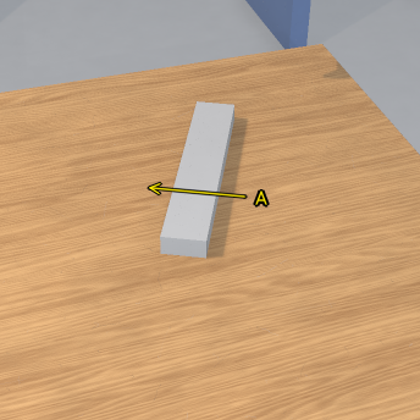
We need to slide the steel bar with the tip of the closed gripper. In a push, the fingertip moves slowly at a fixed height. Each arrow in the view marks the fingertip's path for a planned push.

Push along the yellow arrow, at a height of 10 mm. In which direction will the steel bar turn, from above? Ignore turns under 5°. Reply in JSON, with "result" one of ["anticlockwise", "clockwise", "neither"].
{"result": "clockwise"}
